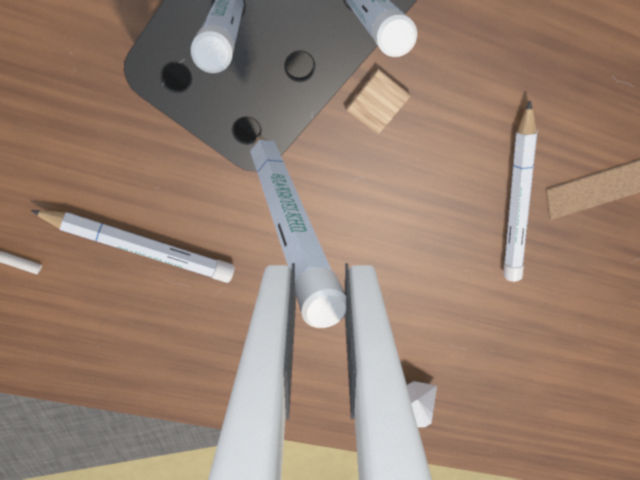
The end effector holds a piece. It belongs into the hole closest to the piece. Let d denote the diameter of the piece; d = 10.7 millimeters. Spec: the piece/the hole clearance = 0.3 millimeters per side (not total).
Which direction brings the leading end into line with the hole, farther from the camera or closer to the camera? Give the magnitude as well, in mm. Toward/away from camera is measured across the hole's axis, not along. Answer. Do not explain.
farther, 7 mm

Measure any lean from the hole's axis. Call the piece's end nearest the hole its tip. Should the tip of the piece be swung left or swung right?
It should be swung right.

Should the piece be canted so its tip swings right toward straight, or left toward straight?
Right

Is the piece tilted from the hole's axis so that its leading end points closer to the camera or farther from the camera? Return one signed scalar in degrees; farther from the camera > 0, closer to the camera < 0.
1

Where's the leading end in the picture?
[258, 136]

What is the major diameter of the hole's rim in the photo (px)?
27 px

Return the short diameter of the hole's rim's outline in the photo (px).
25 px

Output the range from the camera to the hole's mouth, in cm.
24.1 cm

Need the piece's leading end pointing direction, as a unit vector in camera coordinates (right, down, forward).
[-0.23, -0.51, 0.83]

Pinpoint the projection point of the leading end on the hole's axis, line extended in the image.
[244, 153]

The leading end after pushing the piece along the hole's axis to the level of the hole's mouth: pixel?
[259, 115]

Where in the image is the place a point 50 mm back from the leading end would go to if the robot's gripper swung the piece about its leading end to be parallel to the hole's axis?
[256, 197]
